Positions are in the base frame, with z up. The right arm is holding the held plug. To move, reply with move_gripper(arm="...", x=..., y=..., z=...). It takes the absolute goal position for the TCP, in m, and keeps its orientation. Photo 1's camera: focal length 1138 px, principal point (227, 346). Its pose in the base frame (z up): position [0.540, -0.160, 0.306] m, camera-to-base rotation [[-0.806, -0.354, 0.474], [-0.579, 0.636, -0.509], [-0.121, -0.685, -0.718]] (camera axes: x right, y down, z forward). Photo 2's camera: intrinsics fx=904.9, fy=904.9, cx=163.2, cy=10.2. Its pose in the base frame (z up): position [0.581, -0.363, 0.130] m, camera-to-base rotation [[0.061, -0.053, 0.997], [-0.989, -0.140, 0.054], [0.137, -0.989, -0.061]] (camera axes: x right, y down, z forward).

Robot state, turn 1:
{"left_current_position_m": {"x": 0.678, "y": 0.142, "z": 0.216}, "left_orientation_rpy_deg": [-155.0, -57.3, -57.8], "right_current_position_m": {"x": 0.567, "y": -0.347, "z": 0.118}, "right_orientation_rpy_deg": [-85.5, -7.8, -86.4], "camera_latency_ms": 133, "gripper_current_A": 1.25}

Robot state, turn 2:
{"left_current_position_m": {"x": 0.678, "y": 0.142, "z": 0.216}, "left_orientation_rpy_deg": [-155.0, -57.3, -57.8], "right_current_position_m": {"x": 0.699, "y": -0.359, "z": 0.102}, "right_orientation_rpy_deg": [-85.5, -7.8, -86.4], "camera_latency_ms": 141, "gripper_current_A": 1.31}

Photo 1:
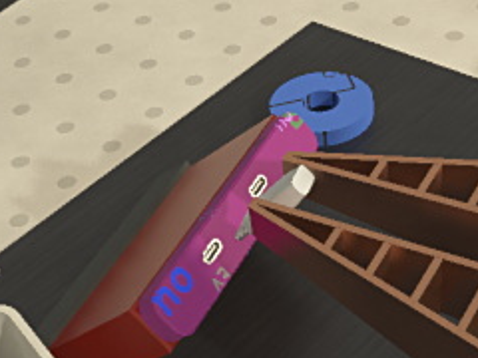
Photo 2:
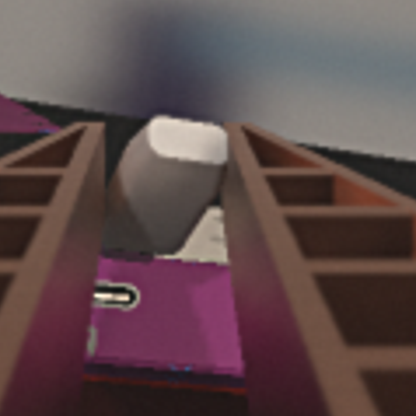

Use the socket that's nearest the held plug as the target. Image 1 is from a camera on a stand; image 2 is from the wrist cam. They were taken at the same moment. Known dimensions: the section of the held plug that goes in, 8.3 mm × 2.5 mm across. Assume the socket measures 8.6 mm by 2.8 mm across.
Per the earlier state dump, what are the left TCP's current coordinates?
{"x": 0.678, "y": 0.142, "z": 0.216}
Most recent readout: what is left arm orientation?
[-155.0, -57.3, -57.8]
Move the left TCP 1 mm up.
move_gripper(arm="left", x=0.678, y=0.142, z=0.217)
